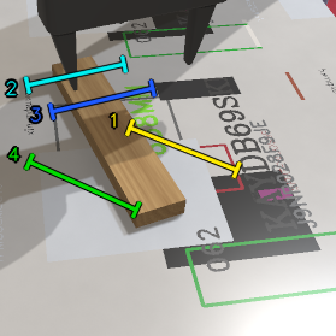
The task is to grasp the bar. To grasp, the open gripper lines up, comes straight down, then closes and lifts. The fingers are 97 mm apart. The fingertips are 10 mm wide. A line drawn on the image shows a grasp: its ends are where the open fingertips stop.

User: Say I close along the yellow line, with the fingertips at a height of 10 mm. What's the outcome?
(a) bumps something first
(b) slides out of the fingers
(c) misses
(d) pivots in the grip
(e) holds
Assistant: a
